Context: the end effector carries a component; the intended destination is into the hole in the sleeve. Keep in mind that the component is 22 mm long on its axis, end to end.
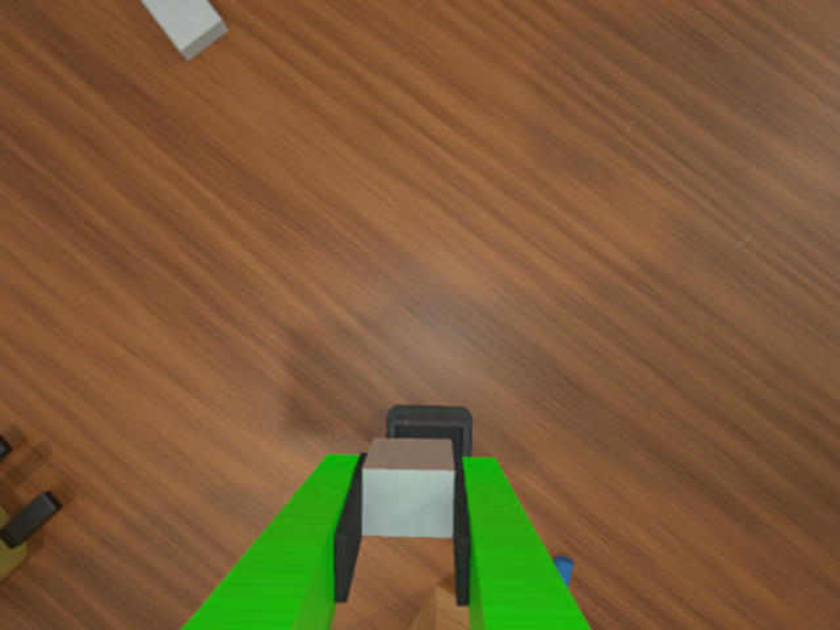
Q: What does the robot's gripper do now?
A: Tilt the component's back end 6.3° toward the top of the picture, pivoting on its leading end. Move the component 3.3 mm right and 1.2 mm toward the bottom of the picture. Then push it straight in.
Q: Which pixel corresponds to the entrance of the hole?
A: (428, 452)
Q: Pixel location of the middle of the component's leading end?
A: (412, 466)
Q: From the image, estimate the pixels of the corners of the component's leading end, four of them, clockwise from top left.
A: (374, 437), (451, 439), (450, 495), (373, 493)
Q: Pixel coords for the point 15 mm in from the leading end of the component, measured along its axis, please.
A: (409, 490)
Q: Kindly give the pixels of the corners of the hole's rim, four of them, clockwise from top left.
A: (395, 424), (463, 426), (462, 479), (393, 477)
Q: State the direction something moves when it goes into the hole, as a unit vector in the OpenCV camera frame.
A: [0.02, 0.04, 1.00]
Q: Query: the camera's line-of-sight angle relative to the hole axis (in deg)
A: 10.2
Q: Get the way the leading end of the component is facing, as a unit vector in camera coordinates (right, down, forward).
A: [0.02, -0.07, 1.00]
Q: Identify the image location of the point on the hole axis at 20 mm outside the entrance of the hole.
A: (427, 468)
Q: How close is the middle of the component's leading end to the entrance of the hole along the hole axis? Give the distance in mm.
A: Hard to tell from nearly end-on: about 13 to 30 mm. A look from the side would help.
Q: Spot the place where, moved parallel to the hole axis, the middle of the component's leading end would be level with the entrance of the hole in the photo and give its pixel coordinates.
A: (415, 447)
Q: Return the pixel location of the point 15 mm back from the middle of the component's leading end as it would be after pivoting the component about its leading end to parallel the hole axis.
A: (409, 482)
